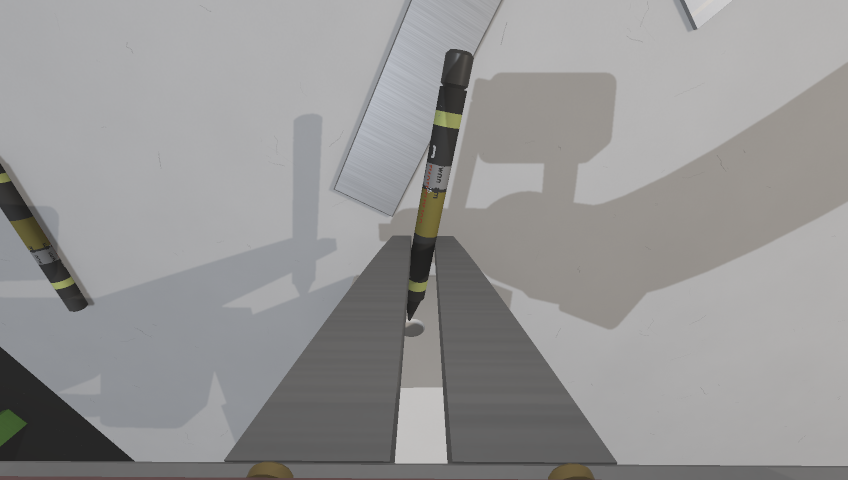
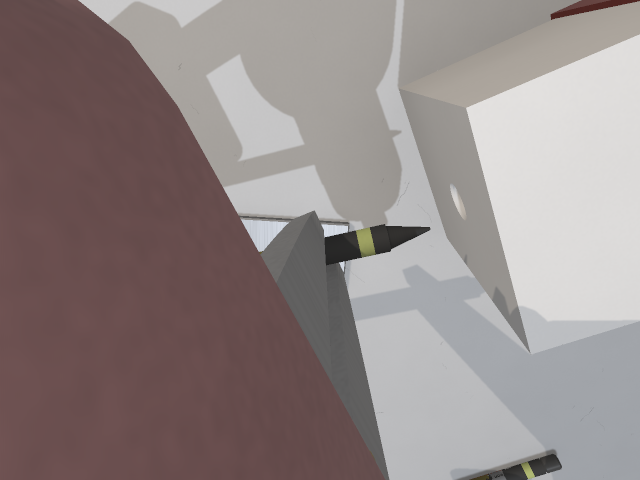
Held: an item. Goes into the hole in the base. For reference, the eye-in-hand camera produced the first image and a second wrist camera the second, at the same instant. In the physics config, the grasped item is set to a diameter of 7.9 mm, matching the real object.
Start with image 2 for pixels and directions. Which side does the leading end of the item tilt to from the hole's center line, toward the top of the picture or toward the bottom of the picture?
Down

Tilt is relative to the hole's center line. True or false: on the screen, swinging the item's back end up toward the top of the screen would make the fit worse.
True

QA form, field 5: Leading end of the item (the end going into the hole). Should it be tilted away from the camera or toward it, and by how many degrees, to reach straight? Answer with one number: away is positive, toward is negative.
-4°

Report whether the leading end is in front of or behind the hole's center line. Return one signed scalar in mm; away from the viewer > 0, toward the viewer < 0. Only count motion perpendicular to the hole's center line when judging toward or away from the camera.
-8

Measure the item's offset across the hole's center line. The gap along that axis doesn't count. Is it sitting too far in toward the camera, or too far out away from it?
Too far in toward the camera
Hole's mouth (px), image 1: [411, 327]
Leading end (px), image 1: [409, 320]
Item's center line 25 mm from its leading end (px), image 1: [419, 265]
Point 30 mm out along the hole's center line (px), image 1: [410, 266]
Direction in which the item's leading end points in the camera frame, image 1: [-0.17, 0.90, 0.41]
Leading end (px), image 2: [430, 228]
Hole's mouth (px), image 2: [458, 201]
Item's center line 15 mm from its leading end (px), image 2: [376, 240]
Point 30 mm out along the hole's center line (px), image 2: [361, 238]
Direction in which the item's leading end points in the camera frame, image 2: [0.97, -0.21, -0.11]
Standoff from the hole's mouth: 11 mm
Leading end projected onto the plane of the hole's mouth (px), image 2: [468, 213]
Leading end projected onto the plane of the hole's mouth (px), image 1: [409, 341]

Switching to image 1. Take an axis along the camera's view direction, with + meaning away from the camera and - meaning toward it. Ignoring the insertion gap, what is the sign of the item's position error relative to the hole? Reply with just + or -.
-

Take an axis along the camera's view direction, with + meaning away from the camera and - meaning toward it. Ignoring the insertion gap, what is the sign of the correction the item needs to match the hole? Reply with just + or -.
+
